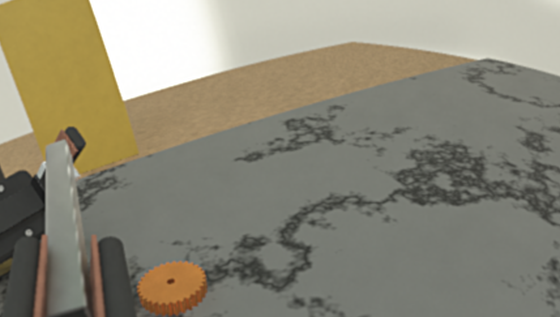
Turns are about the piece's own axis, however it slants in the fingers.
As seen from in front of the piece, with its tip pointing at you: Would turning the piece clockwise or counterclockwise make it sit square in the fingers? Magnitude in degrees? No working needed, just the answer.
counterclockwise, 19 degrees
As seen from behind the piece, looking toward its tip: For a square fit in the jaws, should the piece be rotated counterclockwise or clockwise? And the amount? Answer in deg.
clockwise, 19 degrees
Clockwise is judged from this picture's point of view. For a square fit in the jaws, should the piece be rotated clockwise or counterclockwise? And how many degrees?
clockwise, 19 degrees
